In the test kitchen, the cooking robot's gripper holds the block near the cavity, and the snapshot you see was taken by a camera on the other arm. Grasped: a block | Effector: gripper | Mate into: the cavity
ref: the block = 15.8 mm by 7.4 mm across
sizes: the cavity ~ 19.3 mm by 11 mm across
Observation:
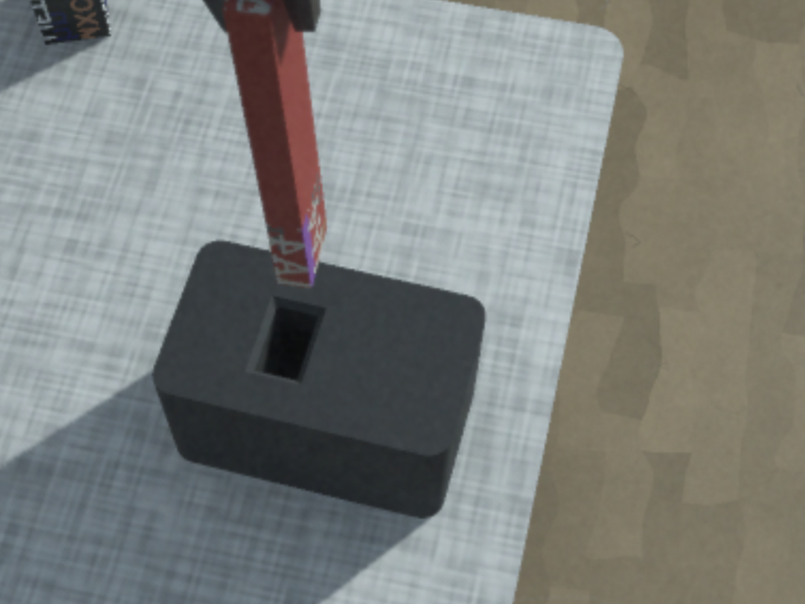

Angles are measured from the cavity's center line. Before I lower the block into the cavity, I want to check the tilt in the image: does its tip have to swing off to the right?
No
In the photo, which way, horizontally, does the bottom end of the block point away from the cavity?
Right
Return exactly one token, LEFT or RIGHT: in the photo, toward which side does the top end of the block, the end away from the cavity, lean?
LEFT
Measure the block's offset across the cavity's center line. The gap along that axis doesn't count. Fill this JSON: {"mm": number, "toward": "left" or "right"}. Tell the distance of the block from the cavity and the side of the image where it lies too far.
{"mm": 5.9, "toward": "right"}
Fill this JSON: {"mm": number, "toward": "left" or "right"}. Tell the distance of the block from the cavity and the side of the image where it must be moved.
{"mm": 5.9, "toward": "left"}
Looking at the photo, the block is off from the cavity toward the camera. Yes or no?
Yes
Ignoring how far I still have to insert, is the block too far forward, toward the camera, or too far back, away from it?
It's too far forward.
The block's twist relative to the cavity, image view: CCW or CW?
CCW
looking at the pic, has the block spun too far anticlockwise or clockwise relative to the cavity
anticlockwise
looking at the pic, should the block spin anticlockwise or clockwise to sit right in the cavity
clockwise
